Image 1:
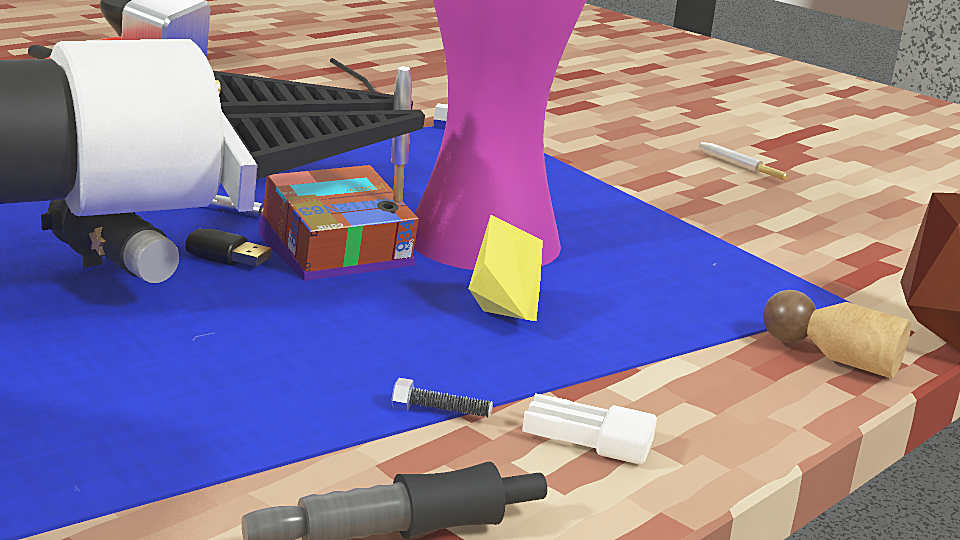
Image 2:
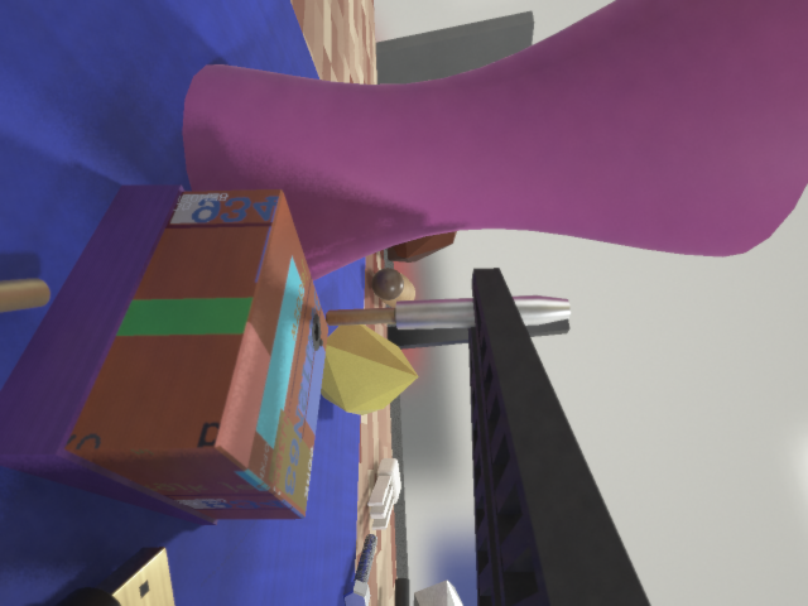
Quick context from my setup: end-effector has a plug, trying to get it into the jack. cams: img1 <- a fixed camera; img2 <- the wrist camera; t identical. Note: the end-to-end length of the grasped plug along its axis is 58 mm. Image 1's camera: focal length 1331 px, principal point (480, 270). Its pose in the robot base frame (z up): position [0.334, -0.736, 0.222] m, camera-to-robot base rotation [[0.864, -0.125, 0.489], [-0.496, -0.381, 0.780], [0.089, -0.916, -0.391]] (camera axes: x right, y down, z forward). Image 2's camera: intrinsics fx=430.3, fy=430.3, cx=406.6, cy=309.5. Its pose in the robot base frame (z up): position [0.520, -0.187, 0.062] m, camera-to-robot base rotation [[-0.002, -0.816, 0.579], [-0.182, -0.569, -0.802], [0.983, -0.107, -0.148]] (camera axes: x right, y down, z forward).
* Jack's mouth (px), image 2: (316, 332)
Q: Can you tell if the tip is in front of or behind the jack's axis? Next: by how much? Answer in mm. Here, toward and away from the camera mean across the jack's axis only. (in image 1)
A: 2.0 mm behind
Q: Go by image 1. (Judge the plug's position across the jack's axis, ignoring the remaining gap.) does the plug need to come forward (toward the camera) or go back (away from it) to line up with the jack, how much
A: forward, 2.0 mm
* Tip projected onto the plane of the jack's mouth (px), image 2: (318, 318)
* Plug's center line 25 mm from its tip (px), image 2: (426, 314)
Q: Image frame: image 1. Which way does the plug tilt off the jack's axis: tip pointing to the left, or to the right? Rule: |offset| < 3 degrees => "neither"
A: Right
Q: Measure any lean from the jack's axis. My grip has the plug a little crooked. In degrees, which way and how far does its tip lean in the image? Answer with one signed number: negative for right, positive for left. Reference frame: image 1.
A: -5°
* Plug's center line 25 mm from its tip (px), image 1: (400, 145)
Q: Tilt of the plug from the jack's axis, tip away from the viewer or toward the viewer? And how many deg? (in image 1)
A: 4 degrees toward
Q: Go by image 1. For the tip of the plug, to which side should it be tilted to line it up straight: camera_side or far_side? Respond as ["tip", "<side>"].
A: ["tip", "far_side"]
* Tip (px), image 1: (397, 201)
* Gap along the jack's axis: 2.2 mm
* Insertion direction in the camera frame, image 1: [-0.16, 0.85, 0.51]
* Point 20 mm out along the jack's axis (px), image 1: (394, 164)
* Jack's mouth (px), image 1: (387, 206)
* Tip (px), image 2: (327, 317)
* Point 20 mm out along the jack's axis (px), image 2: (397, 330)
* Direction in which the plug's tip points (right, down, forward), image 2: [-0.99, 0.04, 0.14]
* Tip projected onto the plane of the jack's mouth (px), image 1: (397, 205)
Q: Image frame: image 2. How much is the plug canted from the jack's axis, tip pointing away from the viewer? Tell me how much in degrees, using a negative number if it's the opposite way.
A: 6
